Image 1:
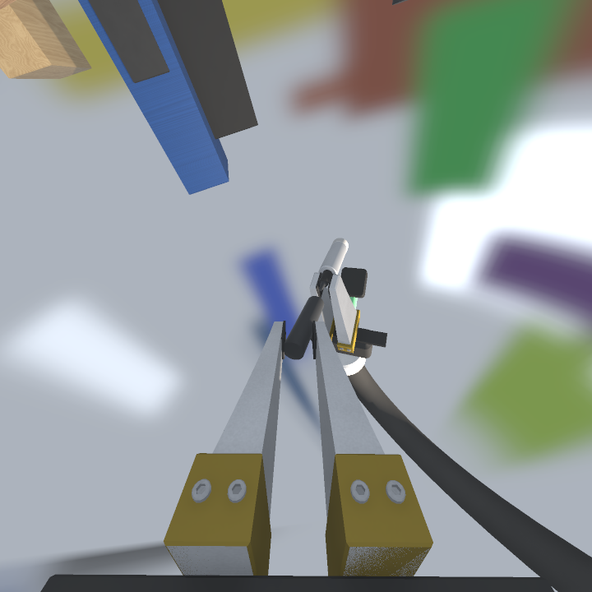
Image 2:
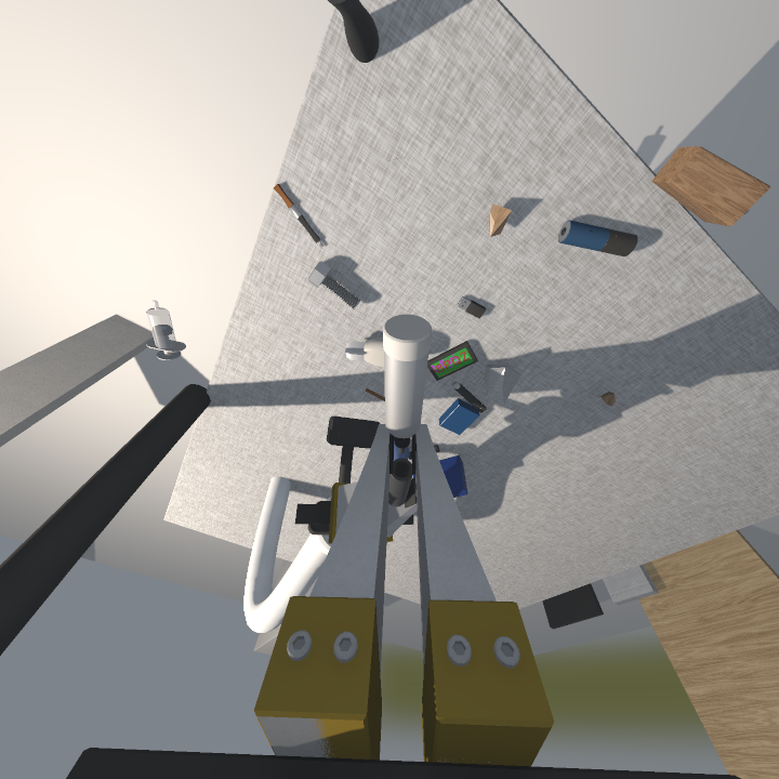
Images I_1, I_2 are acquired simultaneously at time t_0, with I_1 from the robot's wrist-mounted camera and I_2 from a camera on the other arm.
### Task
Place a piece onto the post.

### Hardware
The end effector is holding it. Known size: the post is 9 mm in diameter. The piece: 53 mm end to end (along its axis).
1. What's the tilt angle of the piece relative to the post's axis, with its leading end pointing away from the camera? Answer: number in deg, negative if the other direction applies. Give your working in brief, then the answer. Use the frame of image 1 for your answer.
If it were straight, the piece would be seen about 44° from end-on
It's seen about 35° from end-on
Its back end leans 44 - 35 = 9° closer to the camera, so its leading end points farther from the camera
Final answer: +9

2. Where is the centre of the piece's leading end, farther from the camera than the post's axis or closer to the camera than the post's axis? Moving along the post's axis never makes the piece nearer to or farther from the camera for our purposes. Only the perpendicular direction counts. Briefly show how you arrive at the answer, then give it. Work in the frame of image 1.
Image 1: leading end at (315, 303), post at (320, 289)
Image 2: leading end at (401, 469), post at (401, 451)
Let g be the gap along the axis, d the offset away from image 1's camera, and s the offset to the right in image 1
s ≈ 0.7 mm
In image 1 it looks 10.8 mm out along the axis: 0.65 g + 0.76 d = 10.8
In image 2 it looks 0.6 mm across the axis (right is positive): 0.42 d - 0.91 s = 0.6
Solving: g = 13.2 mm, d = 2.9 mm
Final answer: farther
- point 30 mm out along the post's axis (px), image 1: (309, 315)
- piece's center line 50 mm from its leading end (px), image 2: (396, 495)
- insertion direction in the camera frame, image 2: [0.01, -0.70, -0.72]
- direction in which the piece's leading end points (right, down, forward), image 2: [0.05, -0.58, -0.81]
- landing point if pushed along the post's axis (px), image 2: (402, 456)
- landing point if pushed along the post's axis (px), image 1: (320, 292)

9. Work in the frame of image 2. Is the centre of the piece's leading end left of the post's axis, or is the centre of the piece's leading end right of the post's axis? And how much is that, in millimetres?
right, 0.6 mm
